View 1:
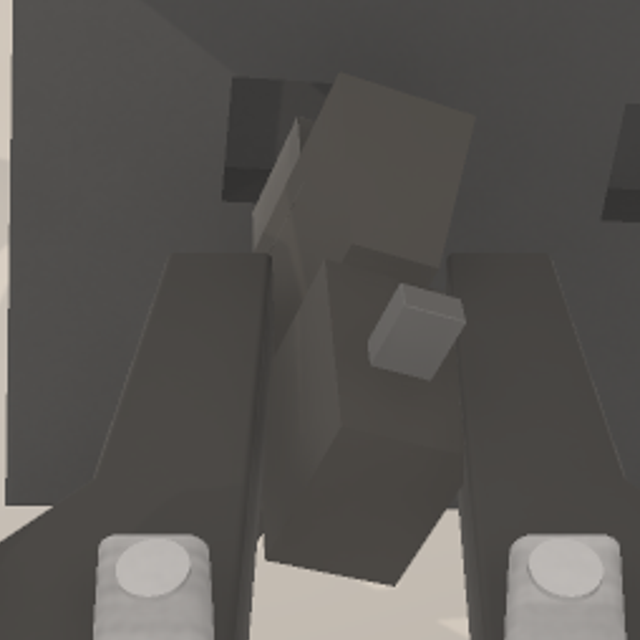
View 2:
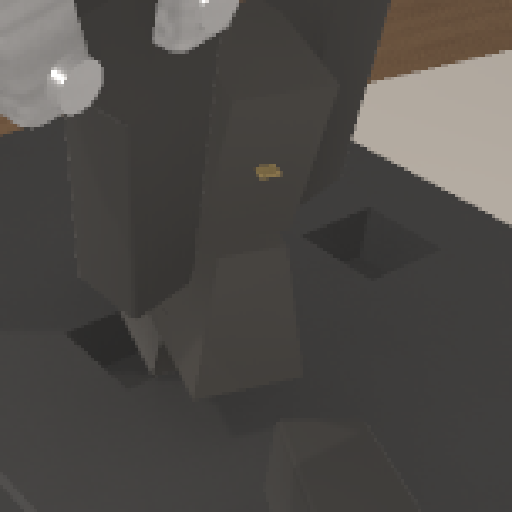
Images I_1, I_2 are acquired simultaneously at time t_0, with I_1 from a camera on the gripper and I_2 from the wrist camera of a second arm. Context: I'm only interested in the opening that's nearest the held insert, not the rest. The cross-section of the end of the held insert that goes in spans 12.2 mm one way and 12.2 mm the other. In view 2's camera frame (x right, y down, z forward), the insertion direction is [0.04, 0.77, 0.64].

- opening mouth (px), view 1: (293, 144)
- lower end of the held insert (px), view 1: (331, 179)
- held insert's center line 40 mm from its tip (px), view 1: (367, 491)
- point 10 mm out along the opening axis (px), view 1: (303, 186)
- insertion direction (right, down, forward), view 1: [-0.14, -0.42, 0.90]
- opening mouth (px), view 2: (138, 342)
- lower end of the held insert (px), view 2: (178, 333)
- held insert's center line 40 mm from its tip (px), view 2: (248, 62)
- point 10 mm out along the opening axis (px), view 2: (142, 277)
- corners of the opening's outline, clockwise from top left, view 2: (64, 333), (148, 298), (214, 351), (127, 390)
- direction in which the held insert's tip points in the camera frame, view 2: [-0.03, 0.64, 0.77]
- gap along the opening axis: 2 mm
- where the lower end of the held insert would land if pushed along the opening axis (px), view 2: (177, 343)
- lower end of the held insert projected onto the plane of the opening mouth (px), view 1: (329, 172)
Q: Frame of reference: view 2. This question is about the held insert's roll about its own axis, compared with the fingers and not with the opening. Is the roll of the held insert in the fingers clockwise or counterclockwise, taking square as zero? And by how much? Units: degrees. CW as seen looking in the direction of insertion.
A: clockwise, 23.2°
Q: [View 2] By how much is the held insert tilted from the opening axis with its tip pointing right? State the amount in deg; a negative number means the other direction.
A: -6.0
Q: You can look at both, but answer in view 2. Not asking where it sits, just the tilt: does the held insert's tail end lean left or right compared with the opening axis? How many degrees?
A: right, 6.0°
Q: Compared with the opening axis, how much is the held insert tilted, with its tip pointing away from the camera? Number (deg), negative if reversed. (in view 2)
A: 9.6
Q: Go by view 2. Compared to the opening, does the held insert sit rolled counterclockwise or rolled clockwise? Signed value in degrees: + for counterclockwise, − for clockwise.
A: -14.9
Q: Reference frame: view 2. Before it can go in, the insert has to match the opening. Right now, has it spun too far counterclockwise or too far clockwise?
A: clockwise
